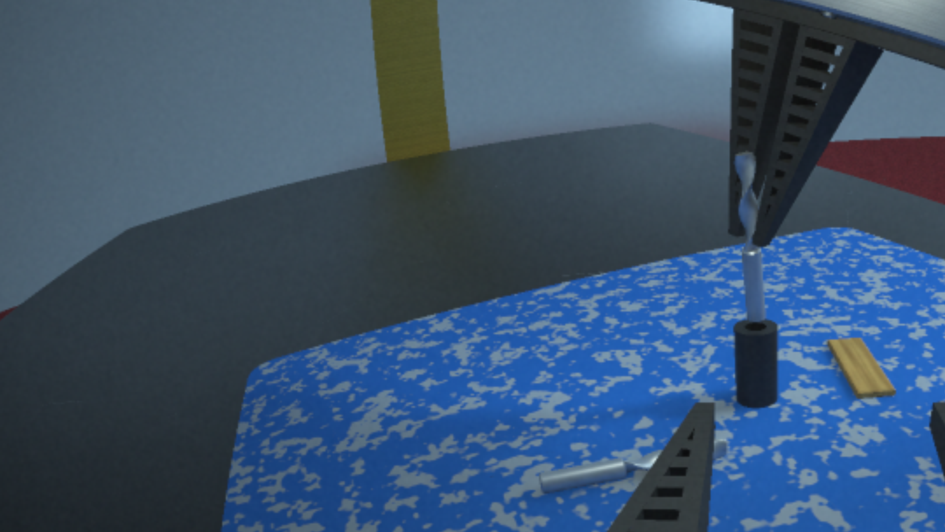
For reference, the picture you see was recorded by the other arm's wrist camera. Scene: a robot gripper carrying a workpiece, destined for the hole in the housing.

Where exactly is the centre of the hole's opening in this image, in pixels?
[755, 326]

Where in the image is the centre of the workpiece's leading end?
[756, 318]

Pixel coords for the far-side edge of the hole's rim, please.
[755, 322]

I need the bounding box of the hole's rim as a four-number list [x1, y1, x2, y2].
[744, 322, 766, 330]

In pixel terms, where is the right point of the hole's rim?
[766, 326]

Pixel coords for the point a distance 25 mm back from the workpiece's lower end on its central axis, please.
[752, 261]

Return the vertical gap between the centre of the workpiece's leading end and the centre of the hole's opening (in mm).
3.1

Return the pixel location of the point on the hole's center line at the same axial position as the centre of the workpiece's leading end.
[755, 319]

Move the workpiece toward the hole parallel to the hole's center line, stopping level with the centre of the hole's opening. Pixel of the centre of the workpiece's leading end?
[756, 326]

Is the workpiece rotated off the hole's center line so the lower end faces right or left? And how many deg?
2.7 deg right

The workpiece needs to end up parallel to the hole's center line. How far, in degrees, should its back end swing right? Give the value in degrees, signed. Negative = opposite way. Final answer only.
2.7

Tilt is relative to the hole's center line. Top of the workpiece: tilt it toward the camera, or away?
Away

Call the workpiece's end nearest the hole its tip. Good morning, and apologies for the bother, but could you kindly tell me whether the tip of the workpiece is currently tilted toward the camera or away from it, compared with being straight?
Away

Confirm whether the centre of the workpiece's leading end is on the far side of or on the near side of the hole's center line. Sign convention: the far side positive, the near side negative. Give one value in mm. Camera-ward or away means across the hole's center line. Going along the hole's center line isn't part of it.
0.4

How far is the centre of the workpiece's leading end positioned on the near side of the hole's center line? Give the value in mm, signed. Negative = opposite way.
-0.4
